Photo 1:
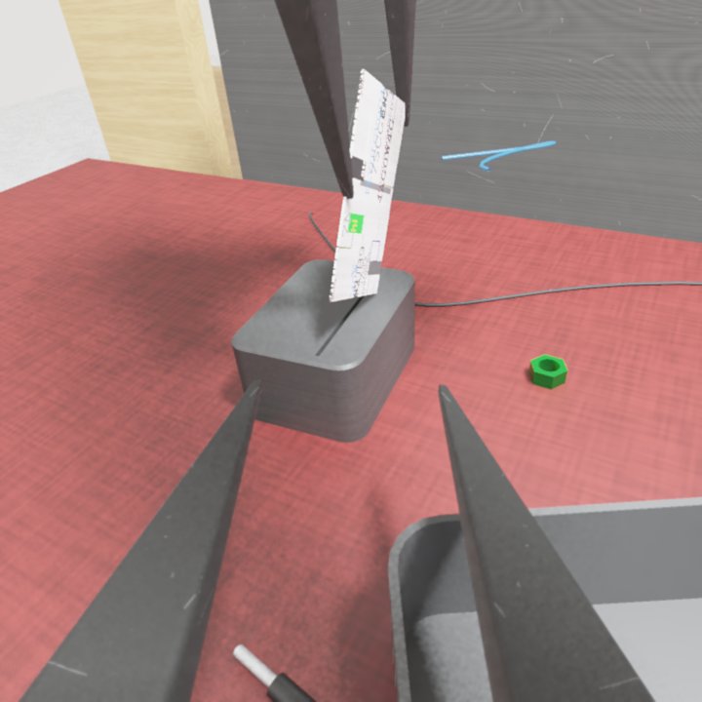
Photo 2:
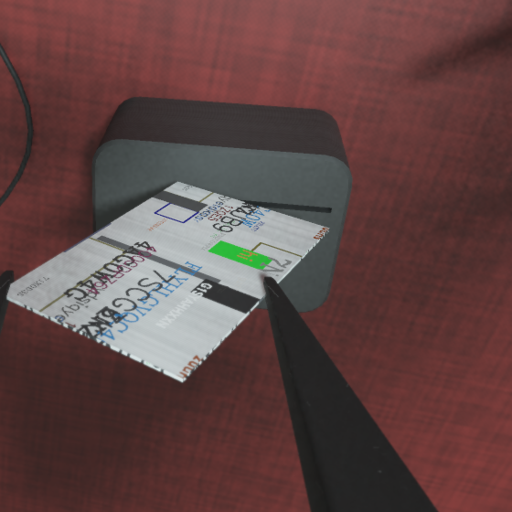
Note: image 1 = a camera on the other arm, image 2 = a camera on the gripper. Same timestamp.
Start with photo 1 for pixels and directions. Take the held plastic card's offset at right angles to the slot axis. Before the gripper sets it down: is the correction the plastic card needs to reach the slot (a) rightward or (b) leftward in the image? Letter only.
b

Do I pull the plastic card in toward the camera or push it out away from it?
Push it out away from the camera, 2.4 mm.

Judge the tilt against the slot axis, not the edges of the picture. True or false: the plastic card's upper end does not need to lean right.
true

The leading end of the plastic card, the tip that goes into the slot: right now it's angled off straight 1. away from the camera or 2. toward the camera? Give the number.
2
